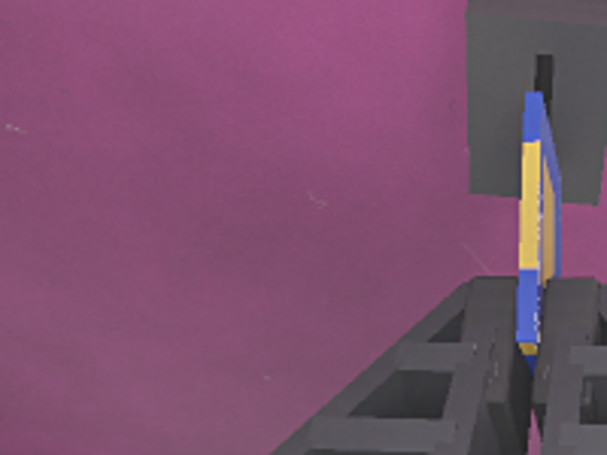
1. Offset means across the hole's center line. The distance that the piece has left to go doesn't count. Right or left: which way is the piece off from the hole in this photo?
It's off to the right.

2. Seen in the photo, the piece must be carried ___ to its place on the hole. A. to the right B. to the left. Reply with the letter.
B

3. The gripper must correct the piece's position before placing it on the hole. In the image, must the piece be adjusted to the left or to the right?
To the left

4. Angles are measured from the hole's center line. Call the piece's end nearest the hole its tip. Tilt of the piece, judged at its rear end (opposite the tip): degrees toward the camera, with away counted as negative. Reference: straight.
-12°

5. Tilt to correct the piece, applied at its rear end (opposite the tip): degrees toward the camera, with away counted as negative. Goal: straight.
12°

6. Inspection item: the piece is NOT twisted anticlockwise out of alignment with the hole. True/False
False

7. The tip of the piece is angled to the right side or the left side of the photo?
It is angled to the left side.
